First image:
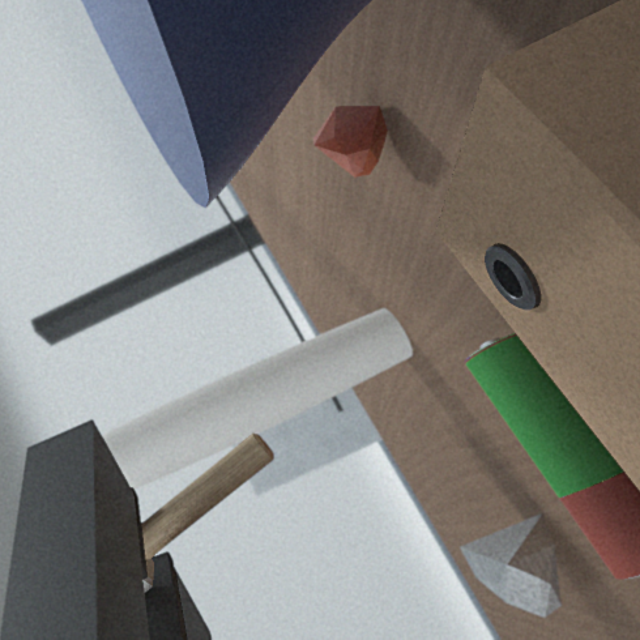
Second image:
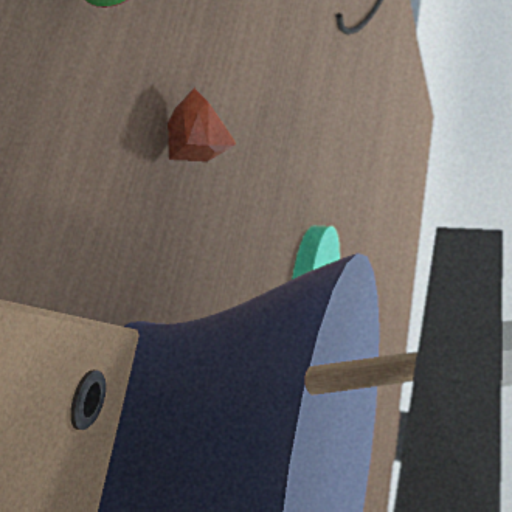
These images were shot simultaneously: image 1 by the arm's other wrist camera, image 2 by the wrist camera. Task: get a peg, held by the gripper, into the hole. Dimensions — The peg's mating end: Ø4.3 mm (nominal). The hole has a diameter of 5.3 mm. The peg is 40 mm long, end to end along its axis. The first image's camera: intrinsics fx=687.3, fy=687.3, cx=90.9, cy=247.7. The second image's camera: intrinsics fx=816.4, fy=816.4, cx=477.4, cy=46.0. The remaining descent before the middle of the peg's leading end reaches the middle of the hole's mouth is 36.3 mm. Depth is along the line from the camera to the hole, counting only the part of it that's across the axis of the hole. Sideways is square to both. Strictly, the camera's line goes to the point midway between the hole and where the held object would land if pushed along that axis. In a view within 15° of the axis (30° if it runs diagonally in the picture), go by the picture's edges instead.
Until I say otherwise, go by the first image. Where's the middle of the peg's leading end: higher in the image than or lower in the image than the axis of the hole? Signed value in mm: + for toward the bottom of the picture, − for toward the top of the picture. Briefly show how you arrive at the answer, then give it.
Leading end at [265, 444], hole at [506, 279]
Gap along the axis ≈ 36.3 mm
Pushed straight in, it lands at [521, 327]
Its miss has a component of 50.1 px toward the bottom of the picture
Scale that way ≈ 8.3 px/mm
Offset = 50.1 / 8.3 = 6.0 mm
So: +6.0
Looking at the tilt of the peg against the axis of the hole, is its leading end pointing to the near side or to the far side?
Near side
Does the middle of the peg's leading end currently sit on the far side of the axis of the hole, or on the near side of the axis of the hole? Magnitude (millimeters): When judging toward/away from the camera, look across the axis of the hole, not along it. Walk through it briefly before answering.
The first image: leading end at [265, 444], hole at [506, 279]
The second image: leading end at [309, 380], hole at [92, 400]
Let g be the gap along the axis, d the offset away from the first image's camera, and s the offset downward in the first image
s ≈ 6.0 mm
In the first image it looks 35.1 mm out along the axis: 0.92 g + 0.39 d - 0.01 s = 35.1
In the second image it looks -5.5 mm across the axis (down is positive): -0.98 d - 0.21 s = -5.5
Solving: g = 36.4 mm, d = 4.3 mm
So: 4.3 mm to the far side
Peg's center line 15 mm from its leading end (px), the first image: [180, 512]
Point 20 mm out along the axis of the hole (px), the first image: [360, 347]
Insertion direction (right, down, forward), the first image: [0.90, -0.44, -0.07]
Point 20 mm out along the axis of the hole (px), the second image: [211, 410]
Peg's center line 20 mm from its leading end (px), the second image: [430, 364]
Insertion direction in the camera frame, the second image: [-1.00, -0.06, 0.07]
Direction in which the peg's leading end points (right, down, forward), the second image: [-0.97, 0.20, 0.17]
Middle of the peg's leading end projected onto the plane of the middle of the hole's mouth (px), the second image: [88, 361]
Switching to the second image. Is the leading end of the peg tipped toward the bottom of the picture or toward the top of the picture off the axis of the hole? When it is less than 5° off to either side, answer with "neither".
Down
